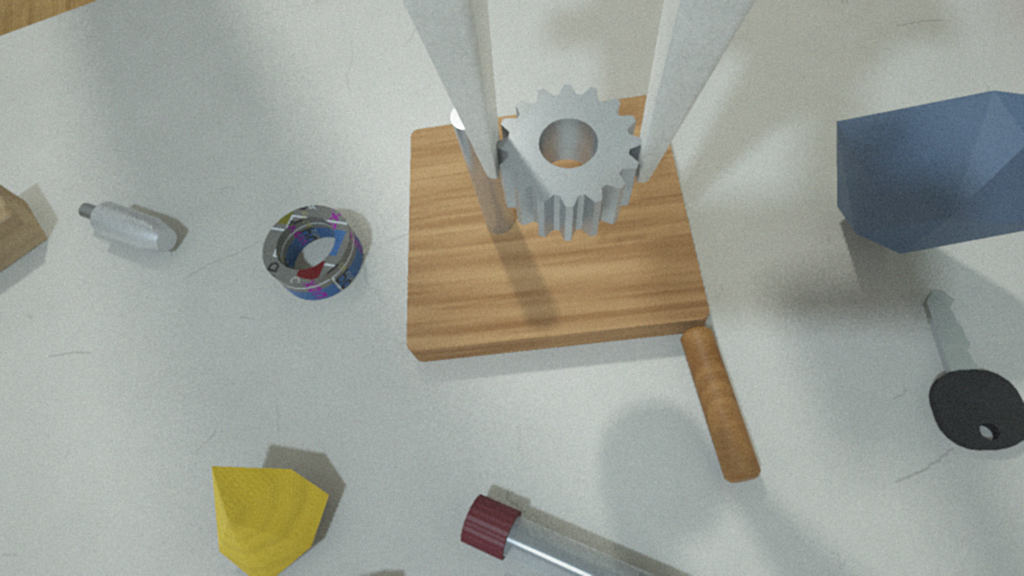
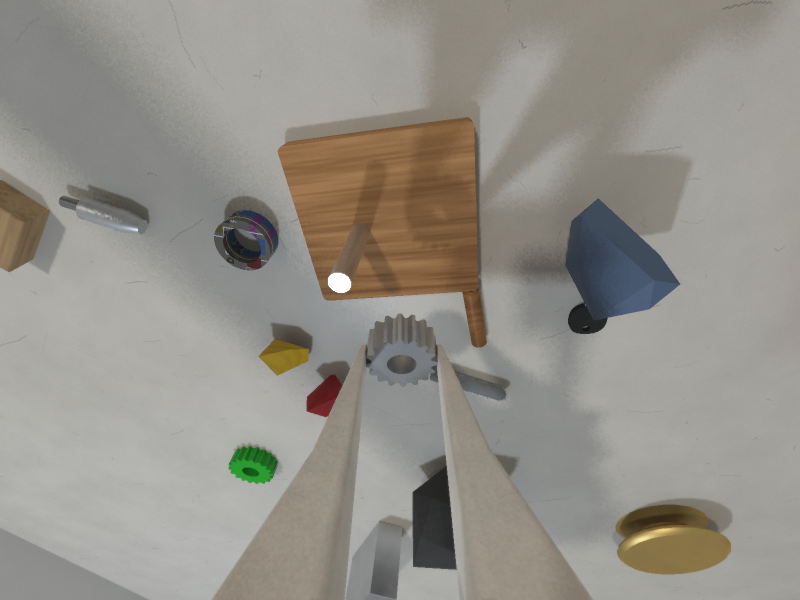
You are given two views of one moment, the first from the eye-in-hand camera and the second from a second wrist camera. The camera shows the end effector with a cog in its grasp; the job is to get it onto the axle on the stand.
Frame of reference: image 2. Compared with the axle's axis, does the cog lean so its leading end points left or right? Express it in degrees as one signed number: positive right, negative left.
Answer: -6

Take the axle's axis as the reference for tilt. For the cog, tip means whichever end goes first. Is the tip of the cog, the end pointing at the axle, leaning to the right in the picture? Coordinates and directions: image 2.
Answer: No

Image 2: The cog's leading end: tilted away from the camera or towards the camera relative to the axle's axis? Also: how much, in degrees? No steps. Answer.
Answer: 4° towards

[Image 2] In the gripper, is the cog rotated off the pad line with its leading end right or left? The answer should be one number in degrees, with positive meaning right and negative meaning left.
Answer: 0

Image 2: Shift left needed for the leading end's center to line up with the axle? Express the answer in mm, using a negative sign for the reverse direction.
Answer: 28.0

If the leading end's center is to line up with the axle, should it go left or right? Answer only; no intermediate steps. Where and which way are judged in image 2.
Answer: left

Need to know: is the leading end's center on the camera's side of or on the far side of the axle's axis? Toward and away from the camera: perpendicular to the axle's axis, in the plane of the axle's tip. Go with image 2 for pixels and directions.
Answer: far side

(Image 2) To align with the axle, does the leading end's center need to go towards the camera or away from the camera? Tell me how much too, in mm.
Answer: 15.9 mm towards
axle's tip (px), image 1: x=469, y=114
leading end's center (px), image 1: x=566, y=181
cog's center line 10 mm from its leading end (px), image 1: x=567, y=153
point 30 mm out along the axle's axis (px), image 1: x=436, y=0
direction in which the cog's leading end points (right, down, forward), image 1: [0.06, 0.37, 0.93]
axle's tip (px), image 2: x=339, y=283
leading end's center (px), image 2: x=401, y=338
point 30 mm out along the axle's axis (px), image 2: x=317, y=336
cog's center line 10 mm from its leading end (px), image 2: x=401, y=357
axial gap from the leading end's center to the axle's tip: 3.5 mm
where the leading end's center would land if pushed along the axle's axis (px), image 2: x=402, y=332
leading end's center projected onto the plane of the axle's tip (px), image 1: x=567, y=192

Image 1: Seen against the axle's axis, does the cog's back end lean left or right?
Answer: right

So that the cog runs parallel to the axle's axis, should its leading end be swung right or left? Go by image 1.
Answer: right

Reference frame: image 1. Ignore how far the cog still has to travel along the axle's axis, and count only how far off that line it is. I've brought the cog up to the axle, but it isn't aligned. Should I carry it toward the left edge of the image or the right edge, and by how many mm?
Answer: The left edge, 17.5 mm
